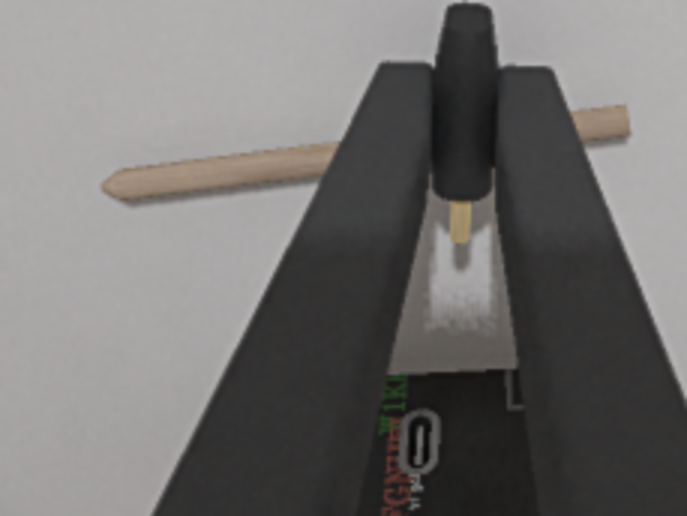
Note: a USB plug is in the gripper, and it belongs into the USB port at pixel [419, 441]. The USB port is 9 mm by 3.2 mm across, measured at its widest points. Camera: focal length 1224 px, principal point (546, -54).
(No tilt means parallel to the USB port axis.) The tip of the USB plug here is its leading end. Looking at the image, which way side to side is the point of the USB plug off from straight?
Left
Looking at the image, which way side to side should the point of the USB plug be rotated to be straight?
Right
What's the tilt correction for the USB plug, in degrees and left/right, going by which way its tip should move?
6° right
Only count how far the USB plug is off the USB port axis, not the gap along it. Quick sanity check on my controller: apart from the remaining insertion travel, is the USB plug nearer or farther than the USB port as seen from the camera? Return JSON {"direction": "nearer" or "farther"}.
{"direction": "nearer"}
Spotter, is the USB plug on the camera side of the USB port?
Yes
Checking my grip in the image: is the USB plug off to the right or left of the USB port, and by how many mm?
Right, 7.8 mm
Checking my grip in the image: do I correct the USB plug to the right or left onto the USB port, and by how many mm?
Left, 7.8 mm
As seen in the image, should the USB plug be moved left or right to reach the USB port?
Left
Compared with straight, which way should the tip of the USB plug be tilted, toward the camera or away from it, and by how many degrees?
Away from the camera, 6°
